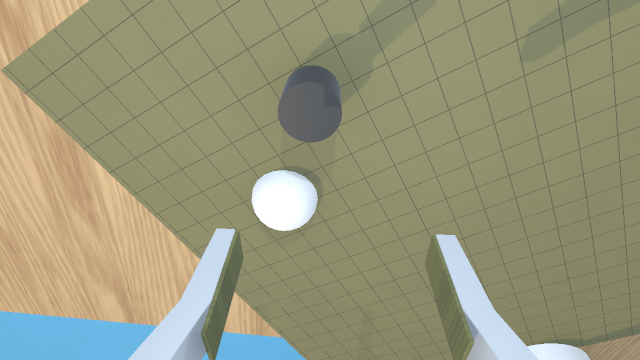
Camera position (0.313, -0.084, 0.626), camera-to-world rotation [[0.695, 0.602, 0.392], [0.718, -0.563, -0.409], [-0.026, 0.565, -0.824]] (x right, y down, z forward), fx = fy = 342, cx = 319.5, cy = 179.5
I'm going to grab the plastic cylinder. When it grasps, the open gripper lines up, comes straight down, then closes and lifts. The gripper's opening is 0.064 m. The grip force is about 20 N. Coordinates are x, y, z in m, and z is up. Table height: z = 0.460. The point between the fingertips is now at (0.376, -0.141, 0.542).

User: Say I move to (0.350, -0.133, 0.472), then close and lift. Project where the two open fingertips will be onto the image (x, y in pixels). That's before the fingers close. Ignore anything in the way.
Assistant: (241, 99) and (377, 102)

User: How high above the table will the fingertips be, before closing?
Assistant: 0.012 m

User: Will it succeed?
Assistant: Yes.

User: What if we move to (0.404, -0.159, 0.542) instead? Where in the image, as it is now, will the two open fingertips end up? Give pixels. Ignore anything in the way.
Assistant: (269, 302) and (431, 307)

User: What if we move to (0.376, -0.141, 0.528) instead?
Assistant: (249, 217) and (419, 222)
